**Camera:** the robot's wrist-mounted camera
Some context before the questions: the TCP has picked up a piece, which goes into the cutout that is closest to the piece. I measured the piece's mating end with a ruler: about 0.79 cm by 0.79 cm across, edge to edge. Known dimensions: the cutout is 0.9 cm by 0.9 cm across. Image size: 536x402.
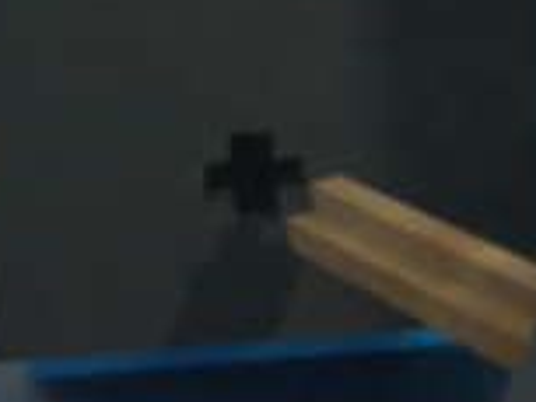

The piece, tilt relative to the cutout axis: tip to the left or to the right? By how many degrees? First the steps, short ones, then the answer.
Tip at (331, 222)
30 mm back along its center line: (486, 300)
If it were straight, that would be at (348, 335)
The difference has a component of 142.4 px to the right
At about 13.69 px/mm, that's 142.4 / 13.69 = 10.4 mm
Its tail end leans asin(10.4 / 30) = 20° that way, so its tip points to the left
Final answer: 20 degrees left
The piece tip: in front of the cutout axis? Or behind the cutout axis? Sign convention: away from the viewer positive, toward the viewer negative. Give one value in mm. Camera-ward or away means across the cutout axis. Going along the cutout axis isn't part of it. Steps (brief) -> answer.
Tip at (331, 222), cutout at (253, 180)
Gap along the axis ≈ 12.6 mm
Pushed straight in, it lands at (325, 183)
Its miss has a component of 8.5 px away from the viewer
Scale that way ≈ 10.52 px/mm
Offset = 8.5 / 10.52 = 0.8 mm
Final answer: +0.8
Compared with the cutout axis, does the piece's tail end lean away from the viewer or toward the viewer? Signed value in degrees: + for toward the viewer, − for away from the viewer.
+2
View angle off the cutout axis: 15 degrees
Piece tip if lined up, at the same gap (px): (254, 218)
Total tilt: 20 degrees
